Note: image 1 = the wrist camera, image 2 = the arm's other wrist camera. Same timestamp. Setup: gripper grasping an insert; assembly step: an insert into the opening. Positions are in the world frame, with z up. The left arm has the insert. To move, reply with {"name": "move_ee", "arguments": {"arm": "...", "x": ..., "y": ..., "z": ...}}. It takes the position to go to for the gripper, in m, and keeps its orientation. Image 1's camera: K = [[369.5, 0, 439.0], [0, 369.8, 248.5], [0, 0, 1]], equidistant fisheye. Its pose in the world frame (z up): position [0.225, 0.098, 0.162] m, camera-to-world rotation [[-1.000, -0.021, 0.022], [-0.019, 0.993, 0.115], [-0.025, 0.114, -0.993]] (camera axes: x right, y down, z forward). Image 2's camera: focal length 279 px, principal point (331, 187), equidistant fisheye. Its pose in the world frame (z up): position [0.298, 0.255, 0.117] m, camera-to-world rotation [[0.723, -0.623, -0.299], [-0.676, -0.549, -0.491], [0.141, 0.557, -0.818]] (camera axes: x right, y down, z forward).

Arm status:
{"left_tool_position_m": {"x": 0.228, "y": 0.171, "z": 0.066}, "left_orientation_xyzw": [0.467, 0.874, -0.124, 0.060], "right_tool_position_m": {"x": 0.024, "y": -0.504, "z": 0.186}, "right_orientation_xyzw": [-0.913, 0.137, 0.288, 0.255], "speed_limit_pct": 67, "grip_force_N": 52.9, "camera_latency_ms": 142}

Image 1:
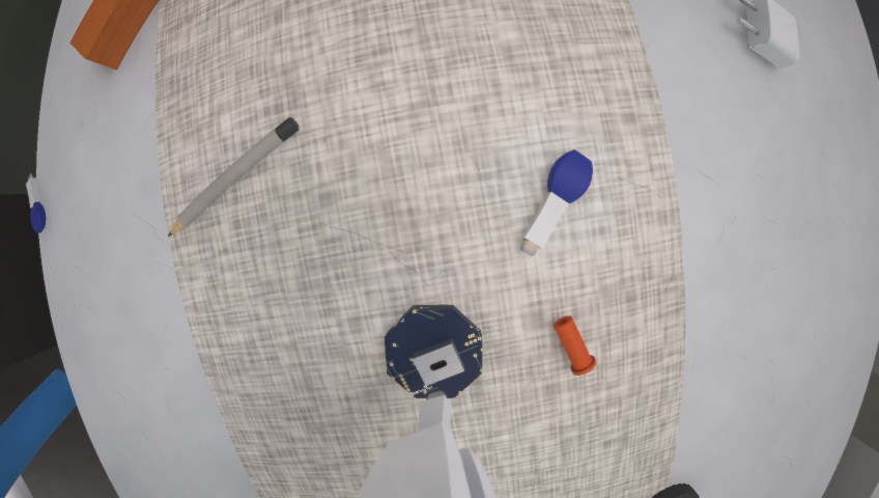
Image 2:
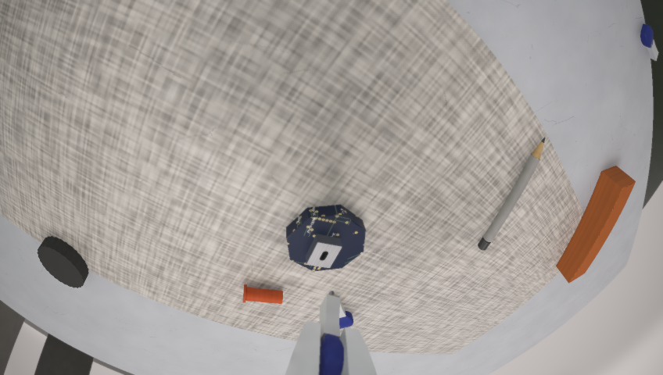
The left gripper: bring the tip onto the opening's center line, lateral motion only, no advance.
{"name": "move_ee", "arguments": {"arm": "left", "x": 0.228, "y": 0.171, "z": 0.066}}

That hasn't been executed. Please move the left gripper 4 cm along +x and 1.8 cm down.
{"name": "move_ee", "arguments": {"arm": "left", "x": 0.268, "y": 0.171, "z": 0.048}}
